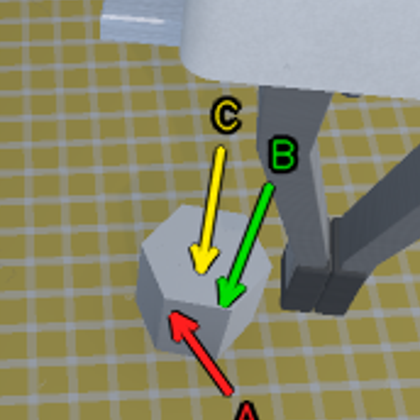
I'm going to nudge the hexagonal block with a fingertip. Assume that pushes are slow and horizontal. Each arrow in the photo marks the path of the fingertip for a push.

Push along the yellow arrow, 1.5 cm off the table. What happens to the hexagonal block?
It slides along with almost no turn.
